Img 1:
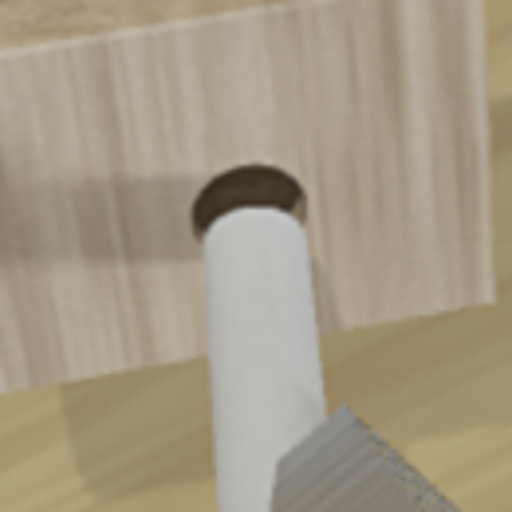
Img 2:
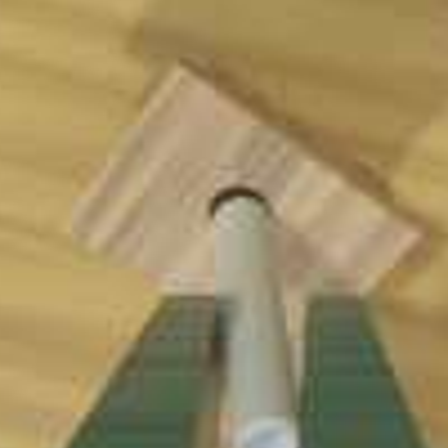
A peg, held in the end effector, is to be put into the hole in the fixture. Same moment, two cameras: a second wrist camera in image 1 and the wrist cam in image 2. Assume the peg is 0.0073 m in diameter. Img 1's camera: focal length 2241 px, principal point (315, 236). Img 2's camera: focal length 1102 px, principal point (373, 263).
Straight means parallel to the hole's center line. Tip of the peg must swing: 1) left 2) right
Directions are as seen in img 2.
2
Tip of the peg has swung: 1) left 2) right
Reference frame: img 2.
1
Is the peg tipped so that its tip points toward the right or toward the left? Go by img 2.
Its tip points toward the left.
